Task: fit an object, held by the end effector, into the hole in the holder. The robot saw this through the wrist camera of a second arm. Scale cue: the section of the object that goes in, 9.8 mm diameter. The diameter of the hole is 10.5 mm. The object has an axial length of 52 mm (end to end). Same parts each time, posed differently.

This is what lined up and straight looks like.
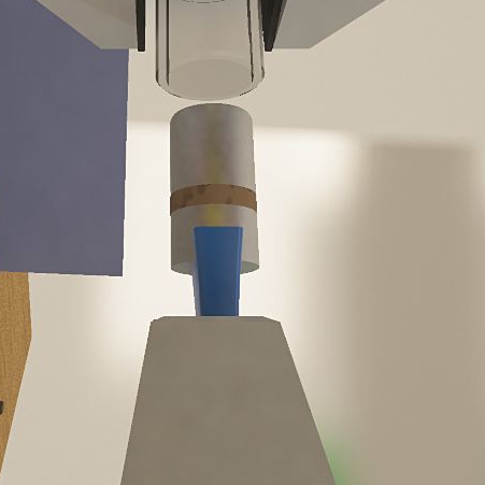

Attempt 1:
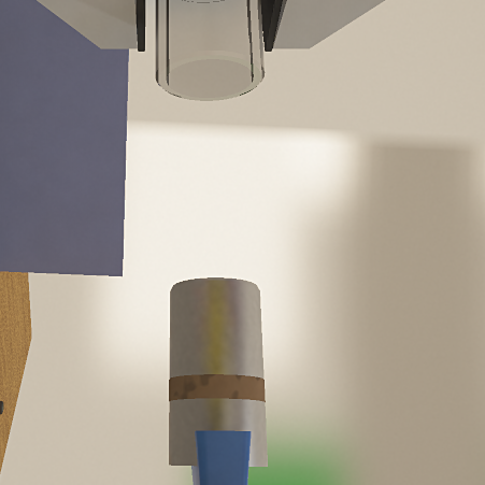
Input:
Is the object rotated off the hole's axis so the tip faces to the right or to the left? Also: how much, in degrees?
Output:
0.5° right

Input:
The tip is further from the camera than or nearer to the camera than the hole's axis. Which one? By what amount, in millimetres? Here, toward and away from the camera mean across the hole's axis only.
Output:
0.1 mm nearer
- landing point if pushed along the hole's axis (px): (209, 79)
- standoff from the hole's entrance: 25.1 mm

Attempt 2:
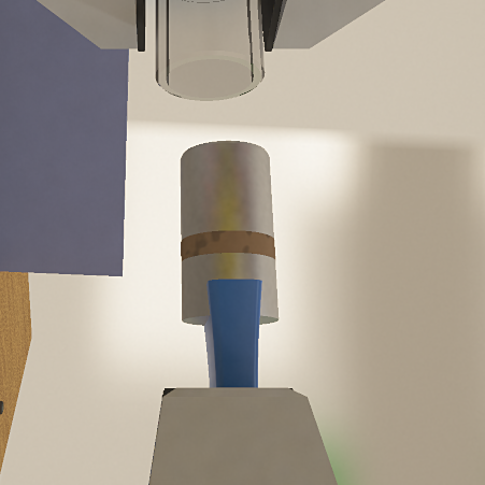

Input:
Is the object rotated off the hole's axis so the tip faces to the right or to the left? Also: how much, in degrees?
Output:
0.0°

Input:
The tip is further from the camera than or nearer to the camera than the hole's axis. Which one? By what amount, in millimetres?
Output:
4.2 mm nearer
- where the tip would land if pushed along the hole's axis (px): (221, 63)
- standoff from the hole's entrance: 11.4 mm

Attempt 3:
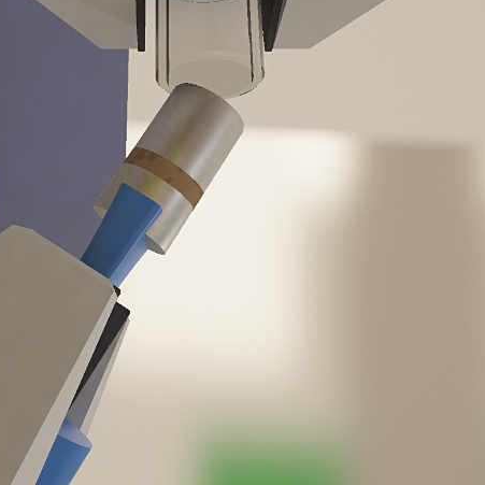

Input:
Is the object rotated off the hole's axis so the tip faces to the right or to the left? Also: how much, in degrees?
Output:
32.6° right

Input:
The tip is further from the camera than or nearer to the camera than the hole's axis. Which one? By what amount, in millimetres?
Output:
0.3 mm further
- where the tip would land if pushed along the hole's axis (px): (209, 80)
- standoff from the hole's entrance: 3.6 mm

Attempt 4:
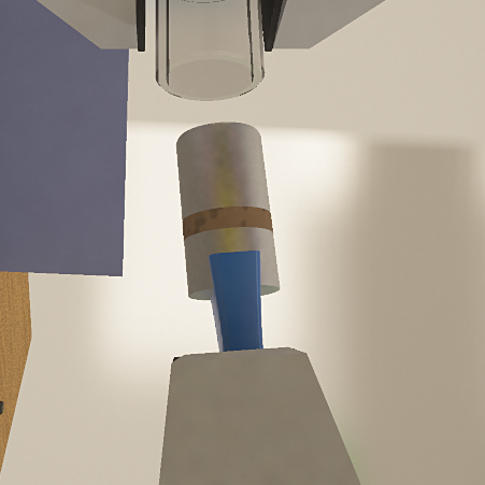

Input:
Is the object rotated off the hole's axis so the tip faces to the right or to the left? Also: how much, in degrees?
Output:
3.9° left

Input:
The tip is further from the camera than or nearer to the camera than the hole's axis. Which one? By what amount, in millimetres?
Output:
1.6 mm nearer
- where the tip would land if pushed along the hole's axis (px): (215, 73)
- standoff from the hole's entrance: 8.2 mm

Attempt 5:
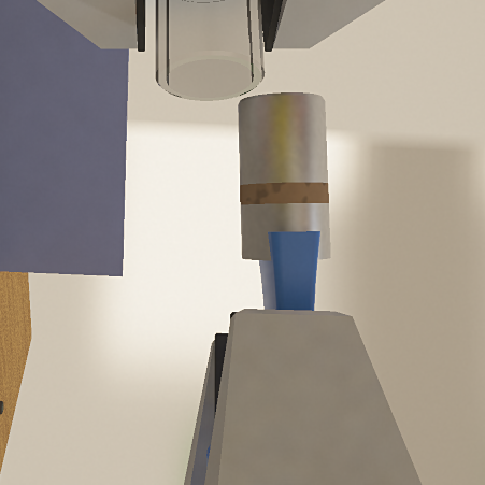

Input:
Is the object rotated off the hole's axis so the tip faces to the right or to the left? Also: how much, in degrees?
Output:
1.0° right

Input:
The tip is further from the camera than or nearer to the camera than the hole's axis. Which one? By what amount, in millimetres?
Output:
3.1 mm nearer
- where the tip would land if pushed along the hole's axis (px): (278, 63)
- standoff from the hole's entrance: 4.6 mm

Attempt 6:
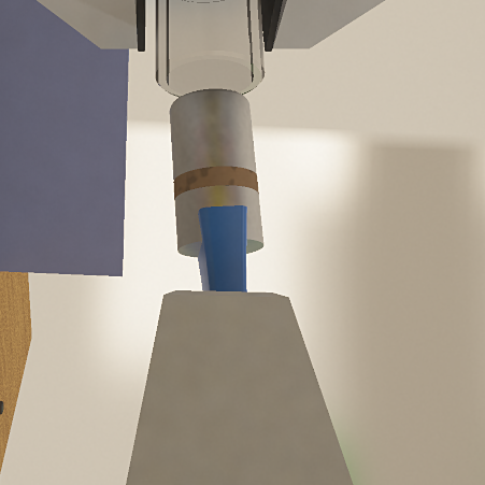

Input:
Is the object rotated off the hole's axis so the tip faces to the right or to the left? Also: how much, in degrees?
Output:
2.8° left

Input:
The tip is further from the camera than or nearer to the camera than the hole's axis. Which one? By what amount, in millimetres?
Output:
1.5 mm further
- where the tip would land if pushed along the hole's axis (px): (208, 85)
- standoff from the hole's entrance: 2.7 mm

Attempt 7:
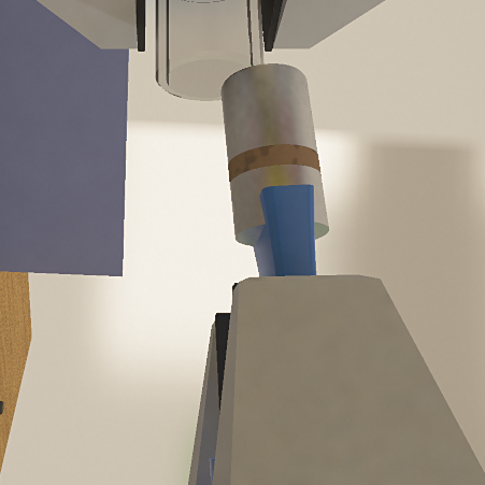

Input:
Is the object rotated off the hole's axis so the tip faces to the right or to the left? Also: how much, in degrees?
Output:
3.3° left

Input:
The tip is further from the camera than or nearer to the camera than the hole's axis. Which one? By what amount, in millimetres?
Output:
3.6 mm nearer
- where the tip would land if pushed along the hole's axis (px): (262, 62)
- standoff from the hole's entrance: 2.7 mm
